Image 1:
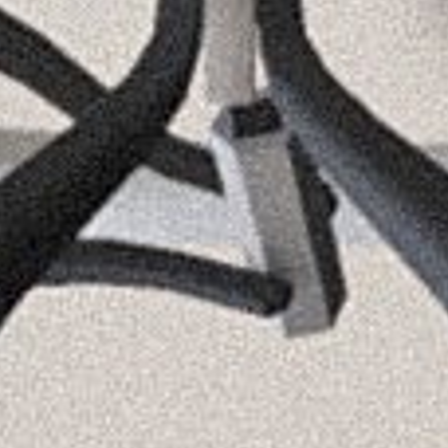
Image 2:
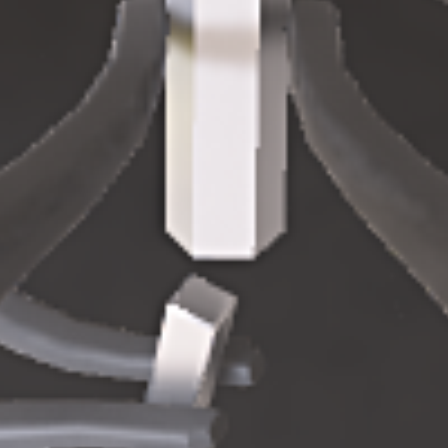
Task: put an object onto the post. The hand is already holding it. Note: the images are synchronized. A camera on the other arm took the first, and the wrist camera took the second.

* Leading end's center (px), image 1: (256,118)
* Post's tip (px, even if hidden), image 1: (229,84)
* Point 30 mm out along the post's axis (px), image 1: (229,191)
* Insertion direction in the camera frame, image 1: [0.00, -0.64, -0.77]
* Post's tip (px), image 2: (203,300)
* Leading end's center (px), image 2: (224,232)
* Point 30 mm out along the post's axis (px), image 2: (251,107)
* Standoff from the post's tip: 8 mm
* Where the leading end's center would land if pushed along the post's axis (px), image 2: (212,278)
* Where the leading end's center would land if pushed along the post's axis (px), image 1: (257,87)
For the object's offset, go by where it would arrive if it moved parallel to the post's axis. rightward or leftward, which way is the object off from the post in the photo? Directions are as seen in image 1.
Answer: rightward
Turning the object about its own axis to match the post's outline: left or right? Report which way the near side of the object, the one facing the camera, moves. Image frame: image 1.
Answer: Left
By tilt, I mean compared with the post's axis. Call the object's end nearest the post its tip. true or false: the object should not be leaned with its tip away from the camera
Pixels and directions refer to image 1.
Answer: true
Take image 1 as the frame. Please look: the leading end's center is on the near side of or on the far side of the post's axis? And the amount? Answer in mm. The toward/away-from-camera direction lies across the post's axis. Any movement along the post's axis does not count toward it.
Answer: Near side, 1 mm
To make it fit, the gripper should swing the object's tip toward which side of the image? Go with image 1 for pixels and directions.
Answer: Right
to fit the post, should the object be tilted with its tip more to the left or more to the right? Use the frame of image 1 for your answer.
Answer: right
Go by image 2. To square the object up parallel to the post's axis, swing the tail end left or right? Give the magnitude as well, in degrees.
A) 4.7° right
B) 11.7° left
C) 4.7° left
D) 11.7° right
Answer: D
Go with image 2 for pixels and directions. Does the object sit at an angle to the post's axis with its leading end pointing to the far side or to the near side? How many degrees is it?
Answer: Near side, 15.4°
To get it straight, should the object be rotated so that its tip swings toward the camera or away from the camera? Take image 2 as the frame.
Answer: Away from the camera
